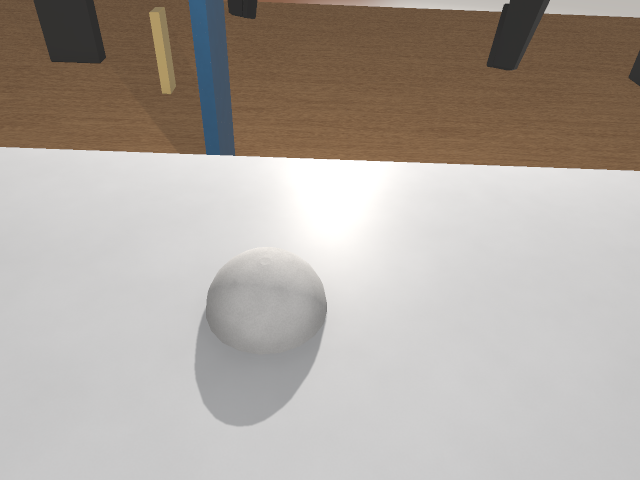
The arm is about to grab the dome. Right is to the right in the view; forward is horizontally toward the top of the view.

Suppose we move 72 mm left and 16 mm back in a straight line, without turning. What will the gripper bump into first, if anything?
Nothing
